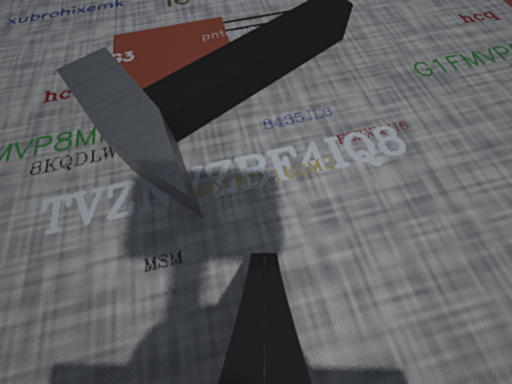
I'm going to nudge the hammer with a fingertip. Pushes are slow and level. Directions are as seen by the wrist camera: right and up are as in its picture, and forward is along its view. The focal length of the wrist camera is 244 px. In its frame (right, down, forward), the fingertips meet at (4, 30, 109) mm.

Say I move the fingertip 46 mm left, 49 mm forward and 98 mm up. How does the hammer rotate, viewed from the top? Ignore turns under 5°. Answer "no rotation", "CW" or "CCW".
CCW
